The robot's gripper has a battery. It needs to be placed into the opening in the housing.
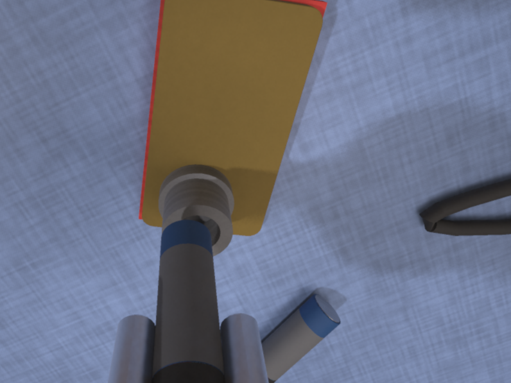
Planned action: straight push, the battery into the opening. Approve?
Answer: Not yet. Tilt the battery's tail end 2 degrees toward the viewer, pivoting on its leading end. Move the battery 3 mm to the right and 7 mm away from the viewer. Then push it straight in.
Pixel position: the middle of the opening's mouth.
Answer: x=197, y=233
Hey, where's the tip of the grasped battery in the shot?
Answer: x=186, y=237
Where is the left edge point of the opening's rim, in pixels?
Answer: x=174, y=234
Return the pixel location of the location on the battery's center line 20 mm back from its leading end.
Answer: x=187, y=298
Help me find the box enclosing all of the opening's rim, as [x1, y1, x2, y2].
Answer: [174, 215, 220, 250]
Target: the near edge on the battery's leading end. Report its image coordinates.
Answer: x=185, y=218
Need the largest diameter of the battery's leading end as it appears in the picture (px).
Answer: 50
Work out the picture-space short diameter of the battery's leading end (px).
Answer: 36
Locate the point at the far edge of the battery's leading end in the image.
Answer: x=186, y=255
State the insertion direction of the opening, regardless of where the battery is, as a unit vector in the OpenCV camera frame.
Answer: [-0.02, -0.46, 0.89]
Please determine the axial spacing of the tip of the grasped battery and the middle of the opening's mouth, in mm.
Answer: 9
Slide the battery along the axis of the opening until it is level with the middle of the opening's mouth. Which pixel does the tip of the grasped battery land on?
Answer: x=186, y=216
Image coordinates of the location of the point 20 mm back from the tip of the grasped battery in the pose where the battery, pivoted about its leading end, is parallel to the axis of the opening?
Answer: x=186, y=296
